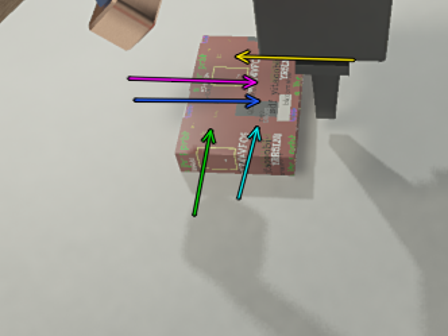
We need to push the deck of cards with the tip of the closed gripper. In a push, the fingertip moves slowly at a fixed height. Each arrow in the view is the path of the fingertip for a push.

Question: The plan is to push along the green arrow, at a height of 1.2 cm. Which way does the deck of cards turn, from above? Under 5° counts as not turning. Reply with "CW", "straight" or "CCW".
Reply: CW
